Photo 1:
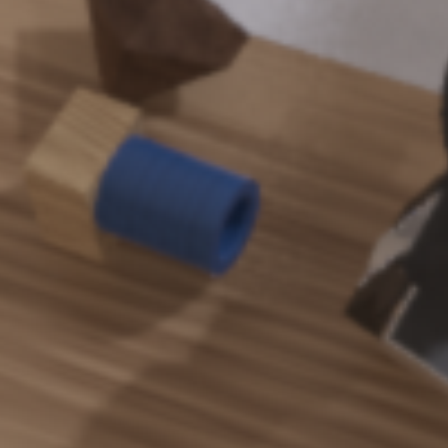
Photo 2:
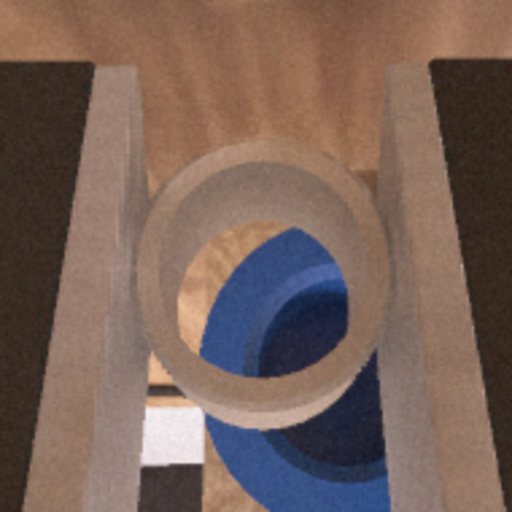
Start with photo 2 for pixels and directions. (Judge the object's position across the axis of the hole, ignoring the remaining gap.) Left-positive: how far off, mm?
7 mm
